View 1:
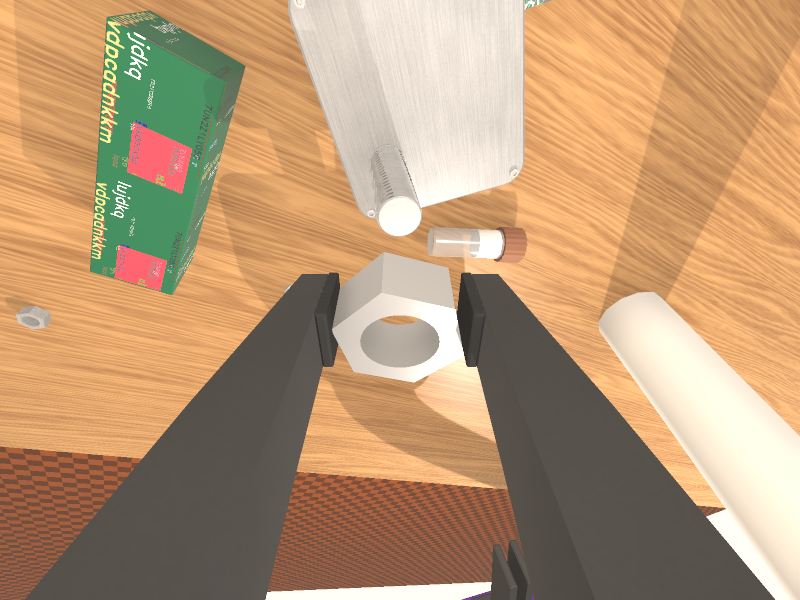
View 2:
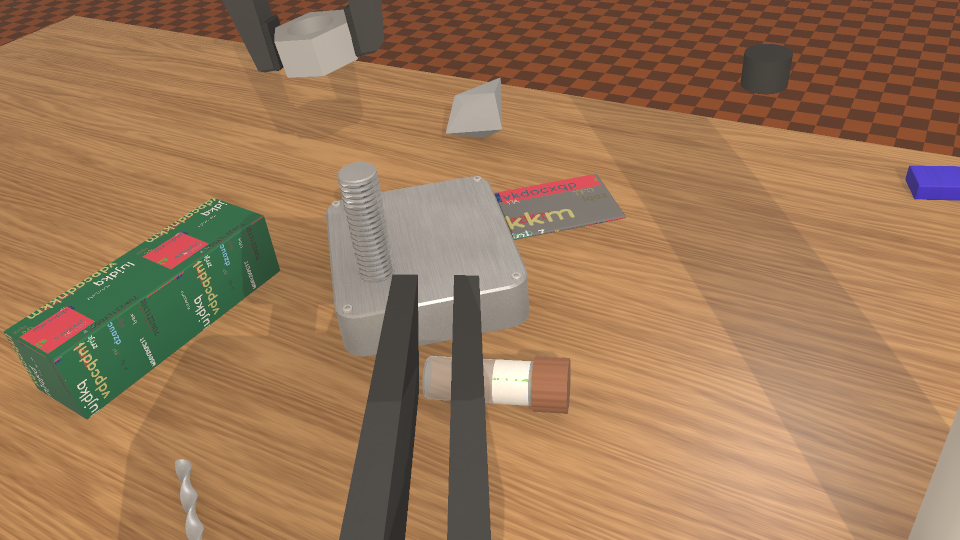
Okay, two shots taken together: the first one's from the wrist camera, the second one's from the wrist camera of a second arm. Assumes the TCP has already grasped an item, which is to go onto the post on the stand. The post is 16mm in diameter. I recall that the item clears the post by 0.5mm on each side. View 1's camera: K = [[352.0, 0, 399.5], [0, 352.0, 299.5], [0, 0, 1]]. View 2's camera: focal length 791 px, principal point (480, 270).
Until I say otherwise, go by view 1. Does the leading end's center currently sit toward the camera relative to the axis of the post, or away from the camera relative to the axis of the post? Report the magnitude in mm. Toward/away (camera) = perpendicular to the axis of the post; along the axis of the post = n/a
Toward, 3.3 mm

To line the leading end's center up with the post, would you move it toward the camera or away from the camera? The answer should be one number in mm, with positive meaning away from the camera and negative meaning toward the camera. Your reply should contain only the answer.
3.3

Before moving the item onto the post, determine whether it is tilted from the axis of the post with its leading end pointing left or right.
Right

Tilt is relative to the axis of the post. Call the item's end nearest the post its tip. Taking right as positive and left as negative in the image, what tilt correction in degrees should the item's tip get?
-6°

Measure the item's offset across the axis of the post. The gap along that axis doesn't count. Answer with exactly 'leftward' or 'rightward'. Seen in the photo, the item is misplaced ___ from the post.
leftward

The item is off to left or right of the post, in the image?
Left
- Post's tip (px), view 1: (399, 217)
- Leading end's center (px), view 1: (399, 300)
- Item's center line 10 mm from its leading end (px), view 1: (399, 331)
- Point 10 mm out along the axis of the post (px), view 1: (403, 233)
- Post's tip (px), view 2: (356, 171)
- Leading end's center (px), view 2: (322, 61)
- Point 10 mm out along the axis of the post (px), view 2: (352, 148)
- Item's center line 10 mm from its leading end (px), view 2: (313, 35)
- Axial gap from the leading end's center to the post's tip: 44.6 mm
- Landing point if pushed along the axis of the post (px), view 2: (345, 168)
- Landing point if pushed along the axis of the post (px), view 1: (385, 211)
